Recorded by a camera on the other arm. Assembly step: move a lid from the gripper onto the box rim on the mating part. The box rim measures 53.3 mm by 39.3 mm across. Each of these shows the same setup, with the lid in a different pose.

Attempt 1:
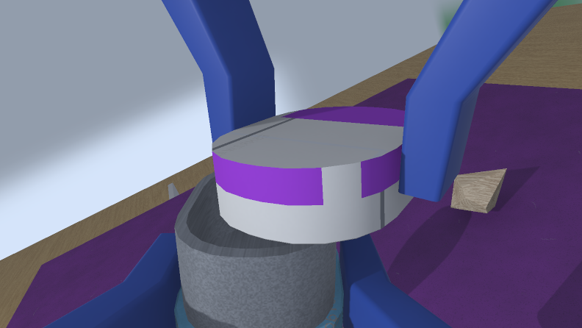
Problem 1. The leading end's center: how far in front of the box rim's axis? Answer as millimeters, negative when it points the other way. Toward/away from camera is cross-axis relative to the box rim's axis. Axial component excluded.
0

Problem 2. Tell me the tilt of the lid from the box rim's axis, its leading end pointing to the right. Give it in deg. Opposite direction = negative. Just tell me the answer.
3

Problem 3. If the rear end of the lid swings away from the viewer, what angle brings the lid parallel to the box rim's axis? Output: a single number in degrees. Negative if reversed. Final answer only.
-3

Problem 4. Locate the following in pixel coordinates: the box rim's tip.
x=261, y=198

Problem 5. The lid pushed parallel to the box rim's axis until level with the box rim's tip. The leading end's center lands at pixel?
x=326, y=196

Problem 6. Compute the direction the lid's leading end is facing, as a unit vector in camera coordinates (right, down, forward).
[0.06, 0.96, 0.27]

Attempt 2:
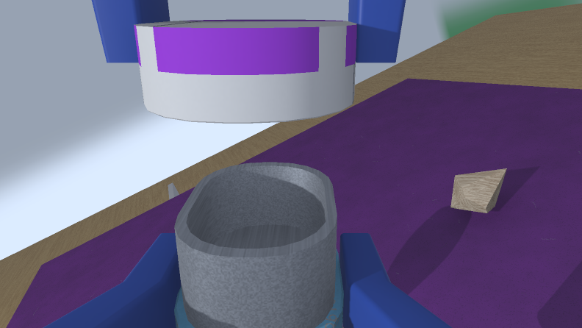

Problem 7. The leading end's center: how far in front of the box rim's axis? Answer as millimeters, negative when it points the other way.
0

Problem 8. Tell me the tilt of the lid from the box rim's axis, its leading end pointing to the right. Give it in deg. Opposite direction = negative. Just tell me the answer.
0

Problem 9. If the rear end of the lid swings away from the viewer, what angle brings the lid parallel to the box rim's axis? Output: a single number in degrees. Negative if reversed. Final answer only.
0

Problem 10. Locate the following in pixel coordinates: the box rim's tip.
x=261, y=198

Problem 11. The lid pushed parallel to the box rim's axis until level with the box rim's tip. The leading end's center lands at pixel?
x=261, y=198

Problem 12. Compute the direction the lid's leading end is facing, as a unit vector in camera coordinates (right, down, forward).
[0.00, 0.95, 0.31]

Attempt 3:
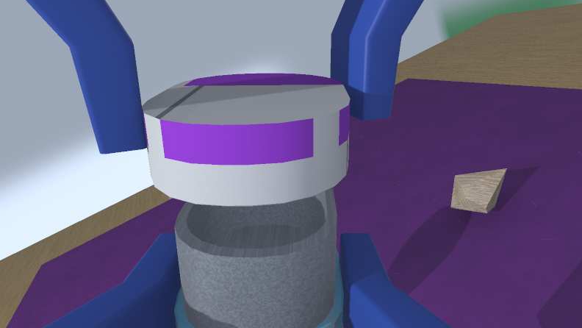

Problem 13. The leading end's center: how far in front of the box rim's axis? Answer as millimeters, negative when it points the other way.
-1

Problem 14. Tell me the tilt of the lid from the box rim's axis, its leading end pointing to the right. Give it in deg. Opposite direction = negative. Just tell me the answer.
0

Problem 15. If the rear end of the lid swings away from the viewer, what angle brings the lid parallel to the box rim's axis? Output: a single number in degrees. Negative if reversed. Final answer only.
0

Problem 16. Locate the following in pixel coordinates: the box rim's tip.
x=261, y=198

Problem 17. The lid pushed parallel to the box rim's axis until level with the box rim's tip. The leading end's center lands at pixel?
x=258, y=197

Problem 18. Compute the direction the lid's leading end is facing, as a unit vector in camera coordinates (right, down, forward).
[0.01, 0.95, 0.31]

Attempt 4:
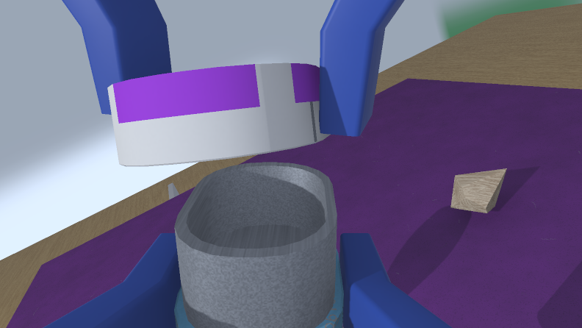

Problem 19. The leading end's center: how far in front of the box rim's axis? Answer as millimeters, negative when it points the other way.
1

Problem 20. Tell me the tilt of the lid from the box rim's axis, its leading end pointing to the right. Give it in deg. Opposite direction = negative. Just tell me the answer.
4

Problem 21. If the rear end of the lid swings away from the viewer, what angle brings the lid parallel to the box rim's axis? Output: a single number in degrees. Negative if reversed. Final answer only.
-14

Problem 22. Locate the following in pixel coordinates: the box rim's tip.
x=261, y=198

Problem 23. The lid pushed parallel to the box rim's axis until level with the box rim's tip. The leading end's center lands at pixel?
x=242, y=201

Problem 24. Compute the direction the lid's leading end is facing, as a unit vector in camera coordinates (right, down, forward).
[0.11, 0.99, 0.08]

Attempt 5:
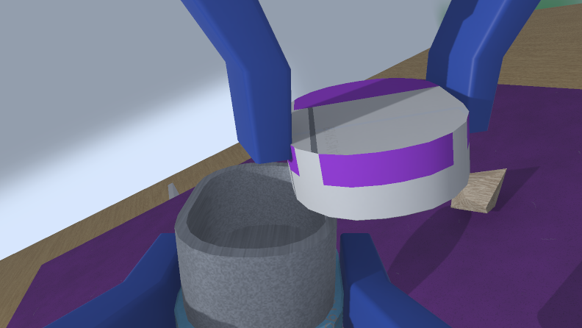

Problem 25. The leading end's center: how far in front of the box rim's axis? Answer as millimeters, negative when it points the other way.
-11

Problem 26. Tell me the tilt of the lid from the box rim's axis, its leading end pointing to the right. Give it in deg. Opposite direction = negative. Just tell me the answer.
9

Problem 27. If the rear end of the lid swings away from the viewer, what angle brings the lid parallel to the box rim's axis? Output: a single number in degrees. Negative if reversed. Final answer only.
4

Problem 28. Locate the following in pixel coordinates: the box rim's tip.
x=261, y=198

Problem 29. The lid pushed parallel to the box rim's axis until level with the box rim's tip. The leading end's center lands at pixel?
x=370, y=183

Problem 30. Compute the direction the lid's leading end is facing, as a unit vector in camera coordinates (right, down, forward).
[0.17, 0.92, 0.36]
